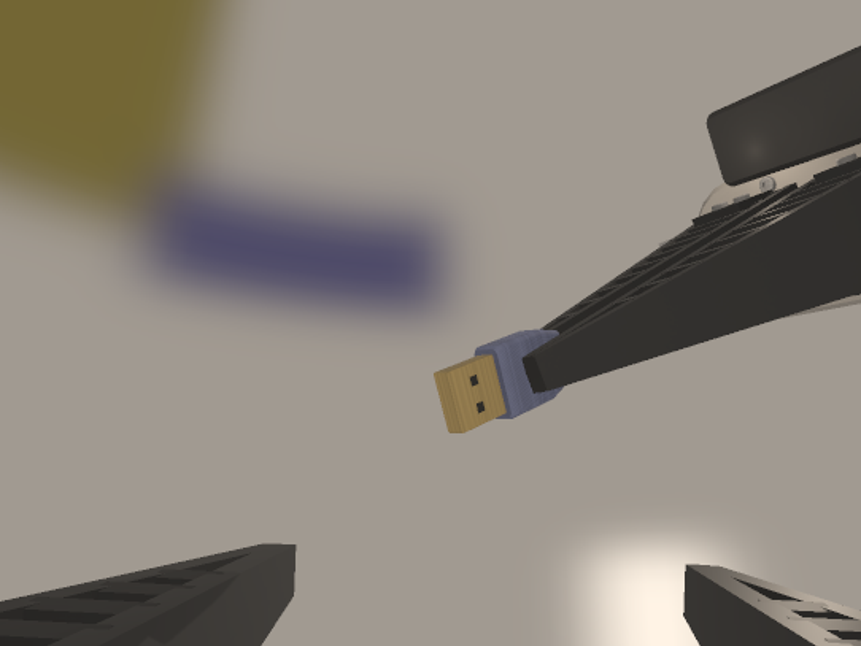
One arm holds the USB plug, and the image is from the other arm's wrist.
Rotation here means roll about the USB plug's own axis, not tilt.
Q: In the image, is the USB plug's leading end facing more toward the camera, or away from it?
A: toward
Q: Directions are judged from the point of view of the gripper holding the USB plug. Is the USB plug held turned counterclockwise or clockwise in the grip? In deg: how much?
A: counterclockwise, 8°
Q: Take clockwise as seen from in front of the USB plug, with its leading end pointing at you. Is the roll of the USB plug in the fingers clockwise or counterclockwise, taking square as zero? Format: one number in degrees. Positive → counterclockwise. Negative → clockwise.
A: -8
